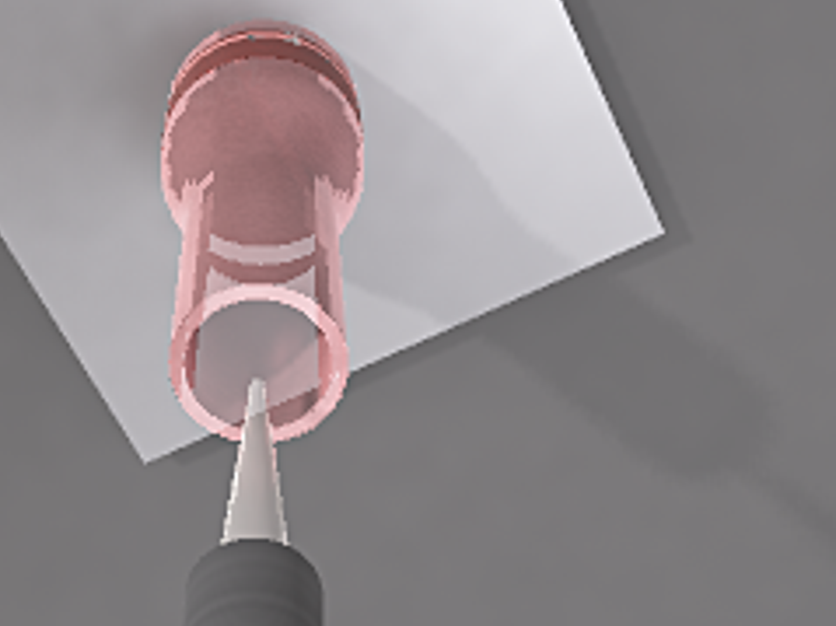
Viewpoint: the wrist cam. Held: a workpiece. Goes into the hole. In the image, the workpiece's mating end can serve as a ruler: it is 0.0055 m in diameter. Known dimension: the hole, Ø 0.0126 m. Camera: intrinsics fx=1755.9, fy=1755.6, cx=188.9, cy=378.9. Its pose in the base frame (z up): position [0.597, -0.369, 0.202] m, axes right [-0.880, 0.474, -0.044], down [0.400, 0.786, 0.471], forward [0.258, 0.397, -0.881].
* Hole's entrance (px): [258, 365]
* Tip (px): [257, 384]
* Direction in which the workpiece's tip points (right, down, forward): [0.04, -0.48, 0.88]
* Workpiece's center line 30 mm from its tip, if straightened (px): [253, 589]
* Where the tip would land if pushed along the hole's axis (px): [258, 375]
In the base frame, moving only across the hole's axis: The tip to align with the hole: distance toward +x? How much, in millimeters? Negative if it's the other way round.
-0.5
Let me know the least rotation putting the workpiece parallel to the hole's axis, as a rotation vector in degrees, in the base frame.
[1, 0, 0]
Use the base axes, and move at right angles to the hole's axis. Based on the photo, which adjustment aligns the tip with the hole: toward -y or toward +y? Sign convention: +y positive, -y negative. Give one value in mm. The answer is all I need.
-0.9
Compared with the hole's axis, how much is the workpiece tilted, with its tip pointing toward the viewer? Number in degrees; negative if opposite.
1
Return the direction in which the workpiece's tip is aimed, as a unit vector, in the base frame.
[0.00, -0.01, -1.00]
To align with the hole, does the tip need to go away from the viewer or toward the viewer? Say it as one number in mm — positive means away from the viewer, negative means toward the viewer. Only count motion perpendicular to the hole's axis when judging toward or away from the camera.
-1.0
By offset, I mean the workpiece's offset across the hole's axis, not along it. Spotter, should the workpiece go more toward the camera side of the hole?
Yes
